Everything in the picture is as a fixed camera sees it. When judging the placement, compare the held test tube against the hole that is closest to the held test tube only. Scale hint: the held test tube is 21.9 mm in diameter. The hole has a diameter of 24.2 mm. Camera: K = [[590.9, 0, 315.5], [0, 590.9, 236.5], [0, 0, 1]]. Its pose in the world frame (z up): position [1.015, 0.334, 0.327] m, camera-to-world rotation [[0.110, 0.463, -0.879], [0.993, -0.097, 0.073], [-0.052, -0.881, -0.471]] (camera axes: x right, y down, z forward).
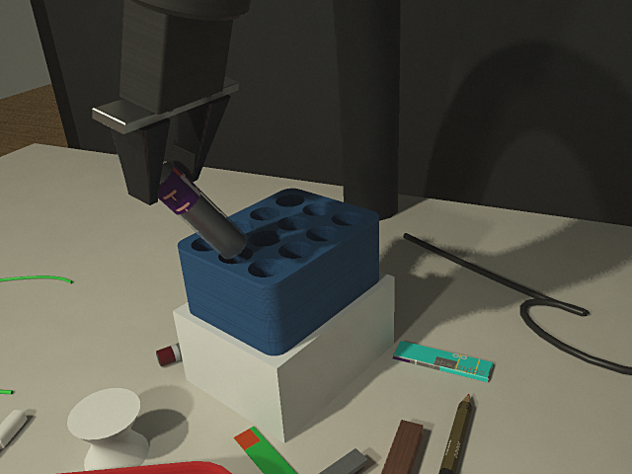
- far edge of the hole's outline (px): (234, 246)
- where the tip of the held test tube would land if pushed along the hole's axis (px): (236, 255)
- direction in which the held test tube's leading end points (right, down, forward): [0.53, 0.59, 0.60]
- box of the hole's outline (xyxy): [218, 246, 252, 263]
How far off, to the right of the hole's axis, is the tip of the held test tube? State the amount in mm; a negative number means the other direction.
0.7
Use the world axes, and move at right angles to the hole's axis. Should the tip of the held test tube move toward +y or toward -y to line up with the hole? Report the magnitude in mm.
-y, 0.8 mm
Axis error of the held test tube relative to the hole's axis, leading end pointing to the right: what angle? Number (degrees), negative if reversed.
32
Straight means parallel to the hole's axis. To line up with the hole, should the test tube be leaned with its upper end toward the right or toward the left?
Its upper end should be leaned toward the right.
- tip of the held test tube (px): (235, 246)
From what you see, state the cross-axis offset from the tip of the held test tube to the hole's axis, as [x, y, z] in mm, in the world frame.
[-0.4, -0.8, 0.0]
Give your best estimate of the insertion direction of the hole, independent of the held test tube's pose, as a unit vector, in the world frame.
[0.00, 0.00, -1.00]
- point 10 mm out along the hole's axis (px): (234, 242)
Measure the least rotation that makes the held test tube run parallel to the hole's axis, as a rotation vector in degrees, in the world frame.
[-31, -12, 0]
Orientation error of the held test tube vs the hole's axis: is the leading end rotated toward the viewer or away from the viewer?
away
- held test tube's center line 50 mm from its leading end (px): (187, 201)
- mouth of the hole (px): (235, 254)
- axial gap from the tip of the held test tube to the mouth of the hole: 6.5 mm
